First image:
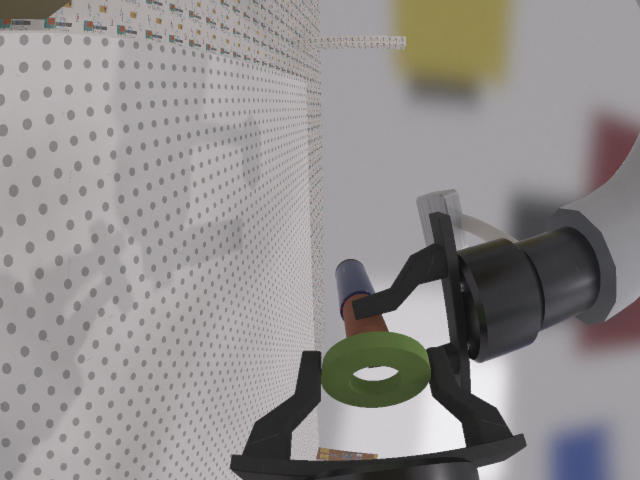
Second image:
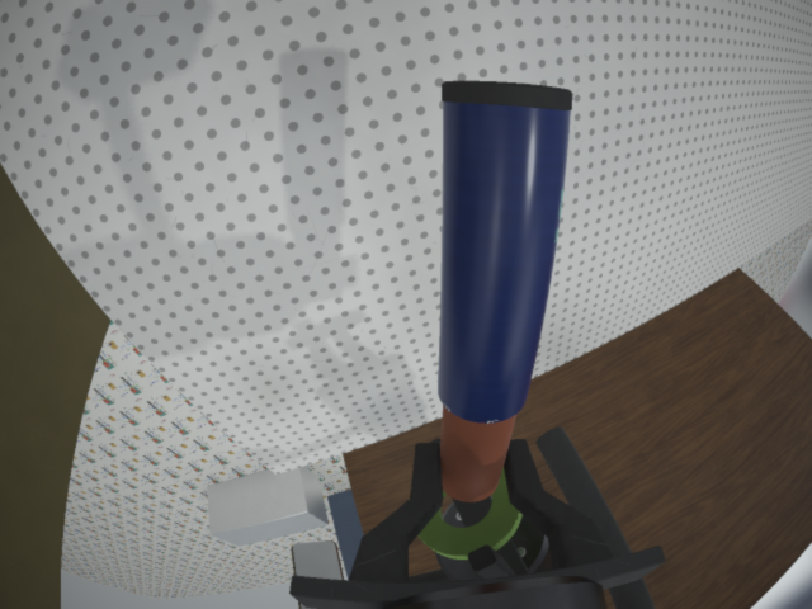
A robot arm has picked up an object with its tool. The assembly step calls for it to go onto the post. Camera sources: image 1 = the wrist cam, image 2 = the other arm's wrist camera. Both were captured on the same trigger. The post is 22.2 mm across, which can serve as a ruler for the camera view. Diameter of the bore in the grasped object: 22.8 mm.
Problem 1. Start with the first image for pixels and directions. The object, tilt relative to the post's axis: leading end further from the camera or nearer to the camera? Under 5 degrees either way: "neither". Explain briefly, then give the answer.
If it were straight, the object would be seen about 36° from end-on
It's seen about 53° from end-on
Its tail end leans 53 - 36 = 17° further from the camera, so its leading end points nearer to the camera
So: nearer
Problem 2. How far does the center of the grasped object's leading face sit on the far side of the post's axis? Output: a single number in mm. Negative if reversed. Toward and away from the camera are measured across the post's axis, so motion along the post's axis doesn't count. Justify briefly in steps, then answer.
The first image: leading end at [375, 366], post at [370, 345]
The second image: leading end at [463, 501], post at [468, 476]
Let g be the gap along the axis, d the offset away from the first image's camera, and s the offset to the right in the first image
s ≈ -0.2 mm
In the first image it looks 9.5 mm out along the axis: 0.52 g + 0.85 d = 9.5
In the second image it looks 10.3 mm out along the axis: 0.56 g - 0.19 d + 0.81 s = 10.3
Solving: g = 18.6 mm, d = -0.2 mm
So: -0.2
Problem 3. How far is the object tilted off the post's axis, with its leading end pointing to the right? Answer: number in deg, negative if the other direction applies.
10
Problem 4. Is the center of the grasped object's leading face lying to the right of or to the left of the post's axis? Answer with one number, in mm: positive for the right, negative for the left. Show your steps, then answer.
Leading end at [375, 366], post at [370, 345]
Gap along the axis ≈ 18.6 mm
Pushed straight on, it lands at [369, 345]
Its miss has a component of 0.3 px to the left
Scale that way ≈ 2.05 px/mm
Offset = 0.3 / 2.05 = 0.1 mm
So: -0.1
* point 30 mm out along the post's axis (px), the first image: [379, 382]
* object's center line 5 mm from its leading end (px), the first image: [375, 375]
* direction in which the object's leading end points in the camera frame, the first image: [0.09, -0.50, 0.86]
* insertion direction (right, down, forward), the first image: [0.01, -0.18, 0.98]
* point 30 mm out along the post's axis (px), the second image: [461, 514]
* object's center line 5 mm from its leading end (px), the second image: [466, 504]
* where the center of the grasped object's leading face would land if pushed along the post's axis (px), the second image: [468, 476]
